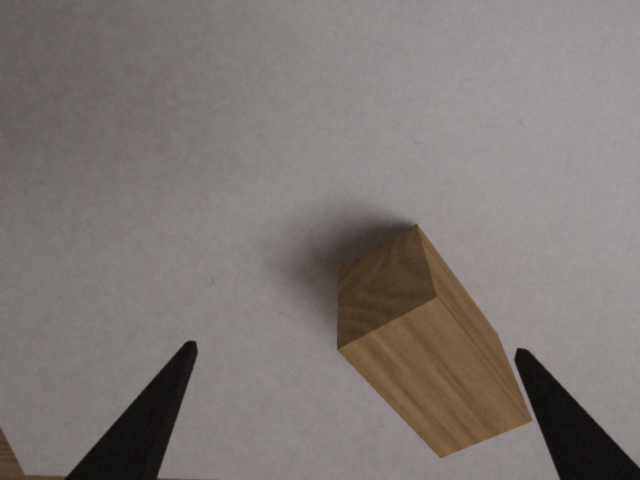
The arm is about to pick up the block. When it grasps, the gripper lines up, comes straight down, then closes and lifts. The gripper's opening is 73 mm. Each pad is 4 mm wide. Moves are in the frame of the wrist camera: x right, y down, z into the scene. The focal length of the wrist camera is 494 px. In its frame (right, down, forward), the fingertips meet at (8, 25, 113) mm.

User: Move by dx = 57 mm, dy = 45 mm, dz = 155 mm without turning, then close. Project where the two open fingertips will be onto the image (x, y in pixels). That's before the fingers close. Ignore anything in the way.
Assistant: (371, 367) and (507, 370)

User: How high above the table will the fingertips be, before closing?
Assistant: 14 mm

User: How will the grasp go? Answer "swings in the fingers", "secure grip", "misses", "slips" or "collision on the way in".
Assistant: slips

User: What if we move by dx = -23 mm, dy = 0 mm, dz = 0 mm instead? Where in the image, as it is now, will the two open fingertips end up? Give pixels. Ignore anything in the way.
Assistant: (98, 346) and (414, 353)

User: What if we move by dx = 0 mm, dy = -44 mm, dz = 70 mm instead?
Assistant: (243, 188) and (440, 191)
